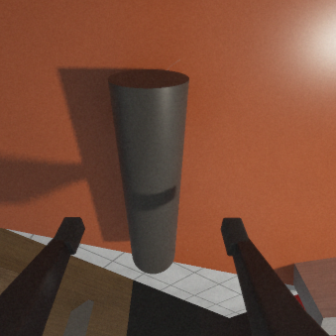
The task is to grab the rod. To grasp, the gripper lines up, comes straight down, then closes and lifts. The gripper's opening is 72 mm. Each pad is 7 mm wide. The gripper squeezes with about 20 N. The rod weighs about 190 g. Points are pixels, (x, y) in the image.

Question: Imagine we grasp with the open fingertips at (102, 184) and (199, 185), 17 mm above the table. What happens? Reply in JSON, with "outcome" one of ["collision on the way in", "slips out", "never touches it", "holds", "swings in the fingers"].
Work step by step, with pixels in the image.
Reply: Way in: clear.
The fingers overlap it by 24 mm from their tips.
Width at the pads: 40 mm
Once gripped, the pads press on it head-on.
Weight: about 190 g
Center of mass: (151, 191), 3 mm horizontally from the middle of where it's gripped
The pads can hold that.
Answer: {"outcome": "holds"}
